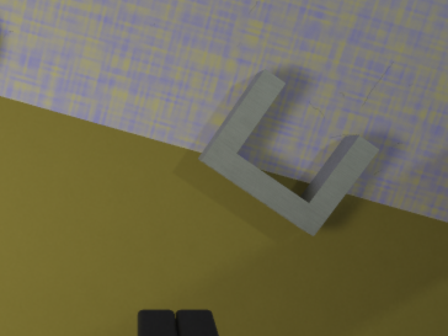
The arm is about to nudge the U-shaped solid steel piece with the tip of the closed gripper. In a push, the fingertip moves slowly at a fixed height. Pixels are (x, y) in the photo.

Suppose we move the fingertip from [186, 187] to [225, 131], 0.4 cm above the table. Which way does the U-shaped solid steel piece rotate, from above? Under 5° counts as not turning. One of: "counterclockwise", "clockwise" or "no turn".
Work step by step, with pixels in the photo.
In the photo, it goes mostly up.
The center of mass is at [278, 164].
The push's line passes left of the center of mass.
Pushing up, left of the center of mass, turns it clockwise.
Answer: clockwise
